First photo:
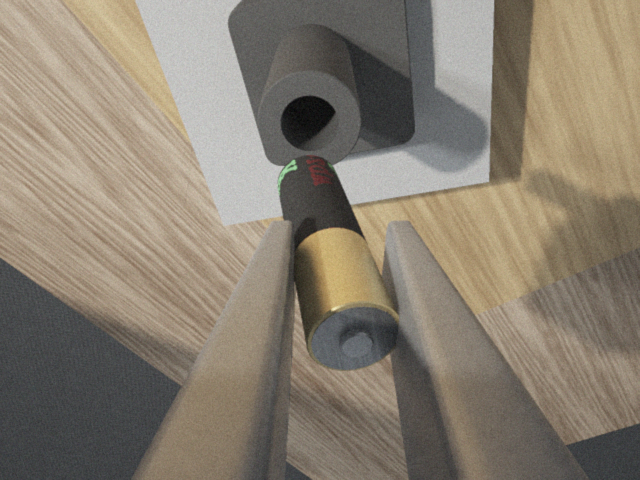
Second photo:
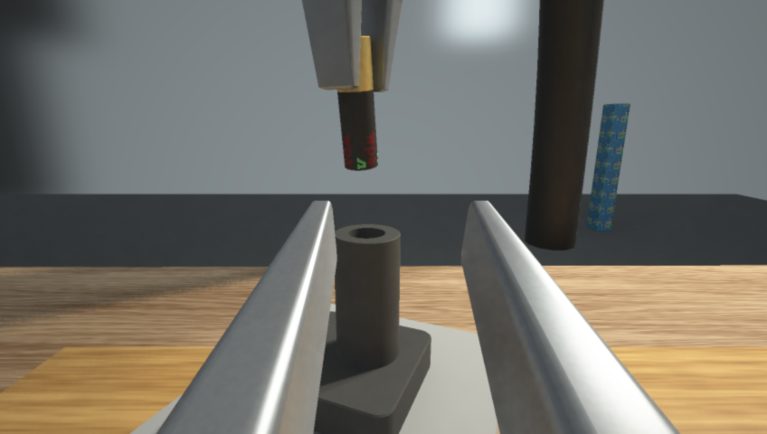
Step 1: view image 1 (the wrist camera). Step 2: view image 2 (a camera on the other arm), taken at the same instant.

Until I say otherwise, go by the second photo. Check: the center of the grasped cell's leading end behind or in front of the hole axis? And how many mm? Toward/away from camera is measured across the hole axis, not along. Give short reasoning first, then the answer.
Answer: The second photo: tip at x=361, y=166, hole at x=366, y=232
The first photo: tip at x=307, y=182, hole at x=309, y=124
Let g be the gap along the axis, d the offset away from the second photo's camera, and s the offset to the right in the second photo
s ≈ -2.0 mm
In the second photo it looks 28.3 mm out along the axis: 0.96 g + 0.29 d = 28.3
In the first photo it looks 0.2 mm across the axis (right is positive): -0.77 d - 0.64 s = 0.2
Solving: g = 29.1 mm, d = 1.4 mm
Answer: 1.4 mm behind
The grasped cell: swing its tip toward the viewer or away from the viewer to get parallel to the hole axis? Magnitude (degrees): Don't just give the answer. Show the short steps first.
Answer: If it were straight, the grasped cell would be seen about 83° from end-on
It's seen about 75° from end-on
Its rear end leans 83 - 75 = 8° toward the viewer, so its tip points away from the viewer
Answer: 8° toward
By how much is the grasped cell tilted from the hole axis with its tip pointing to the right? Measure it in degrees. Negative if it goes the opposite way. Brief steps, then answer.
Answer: Tip at x=361, y=166
20 mm back along its center line: x=357, y=118
If it were straight, that would be at x=361, y=118
The difference has a component of 3.3 px to the left
At about 2.45 px/mm, that's 3.3 / 2.45 = 1.3 mm
Its rear end leans asin(1.3 / 20) = 4° that way, so its tip points to the right
Answer: 4
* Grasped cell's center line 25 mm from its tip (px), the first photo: x=325, y=242
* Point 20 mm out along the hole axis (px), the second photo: x=366, y=188
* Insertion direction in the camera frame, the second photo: [0.00, 0.97, 0.25]
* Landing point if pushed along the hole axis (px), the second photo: x=362, y=232
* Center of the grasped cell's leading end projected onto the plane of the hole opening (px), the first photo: x=309, y=132
